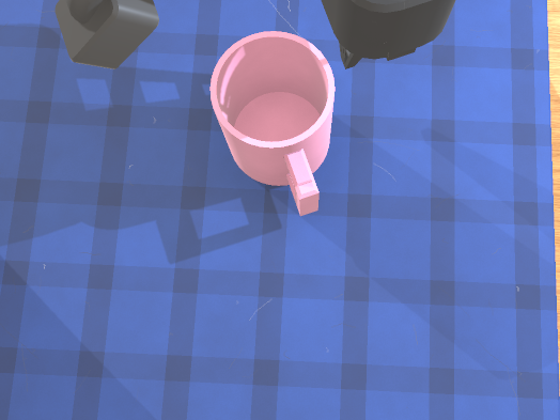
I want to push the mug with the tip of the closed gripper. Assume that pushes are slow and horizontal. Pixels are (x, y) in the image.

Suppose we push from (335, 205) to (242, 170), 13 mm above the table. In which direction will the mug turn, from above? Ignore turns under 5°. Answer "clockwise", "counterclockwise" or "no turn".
clockwise
